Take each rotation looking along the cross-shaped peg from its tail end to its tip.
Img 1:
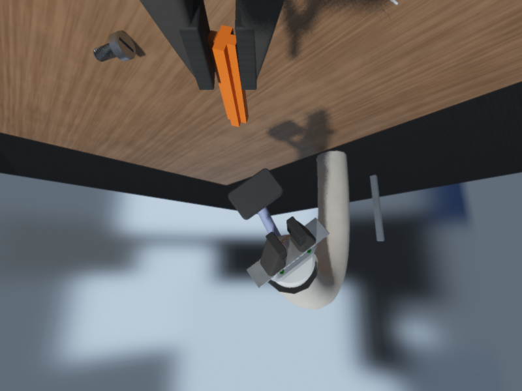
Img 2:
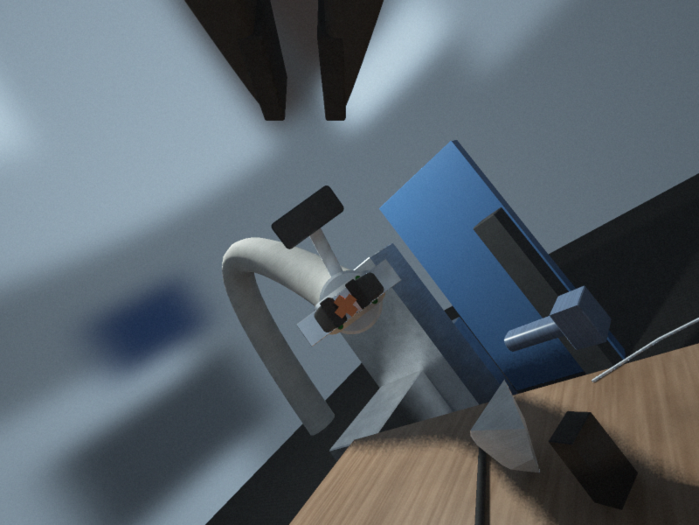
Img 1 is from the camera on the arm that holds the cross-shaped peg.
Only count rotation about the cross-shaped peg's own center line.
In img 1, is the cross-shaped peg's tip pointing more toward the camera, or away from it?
Away
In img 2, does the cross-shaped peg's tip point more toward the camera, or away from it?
Toward
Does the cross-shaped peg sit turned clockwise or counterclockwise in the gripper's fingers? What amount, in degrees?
Clockwise, 16 degrees
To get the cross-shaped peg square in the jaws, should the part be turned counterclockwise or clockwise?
Counterclockwise
